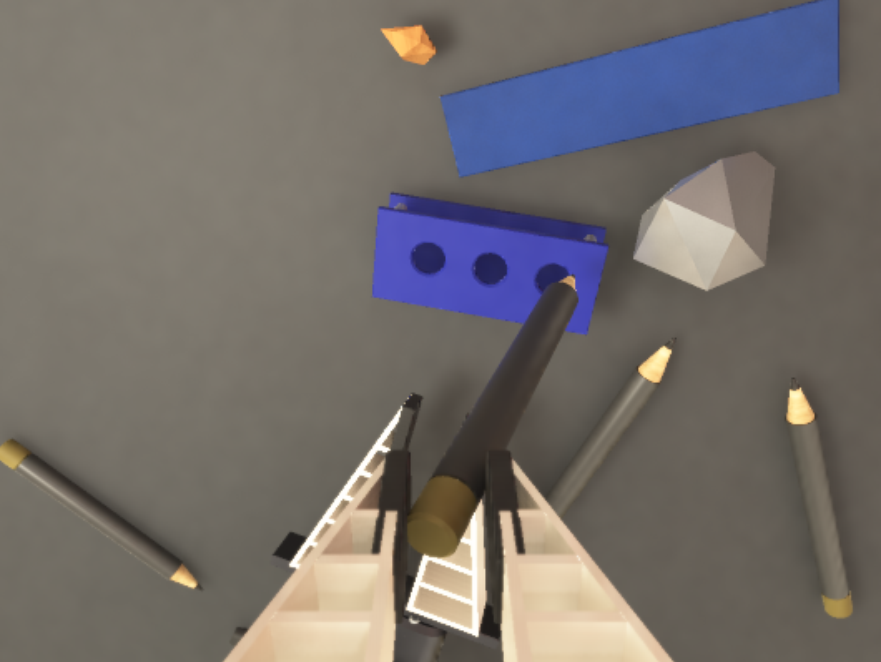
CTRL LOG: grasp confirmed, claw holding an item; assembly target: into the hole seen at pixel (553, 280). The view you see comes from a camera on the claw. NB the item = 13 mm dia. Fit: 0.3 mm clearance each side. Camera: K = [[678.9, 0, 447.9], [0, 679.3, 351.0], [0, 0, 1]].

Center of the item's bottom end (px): (573, 275)
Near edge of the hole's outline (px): (553, 264)
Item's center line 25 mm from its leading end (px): (557, 303)
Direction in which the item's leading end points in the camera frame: [0.36, -0.49, 0.79]
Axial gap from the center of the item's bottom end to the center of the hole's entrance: 10 mm
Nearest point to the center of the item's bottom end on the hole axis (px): (552, 289)
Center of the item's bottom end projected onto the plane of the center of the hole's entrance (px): (572, 266)
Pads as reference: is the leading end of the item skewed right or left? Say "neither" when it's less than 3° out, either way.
Right
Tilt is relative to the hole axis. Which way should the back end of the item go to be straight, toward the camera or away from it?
Toward the camera, by 2°.
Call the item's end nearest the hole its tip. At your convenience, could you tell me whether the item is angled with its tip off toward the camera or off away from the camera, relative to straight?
Toward
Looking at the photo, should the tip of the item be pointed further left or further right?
It should be pointed further left.
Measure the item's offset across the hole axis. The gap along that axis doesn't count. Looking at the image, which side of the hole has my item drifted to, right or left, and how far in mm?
Right, 8 mm
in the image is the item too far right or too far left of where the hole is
too far right
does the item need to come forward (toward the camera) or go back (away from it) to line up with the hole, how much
back, 6 mm
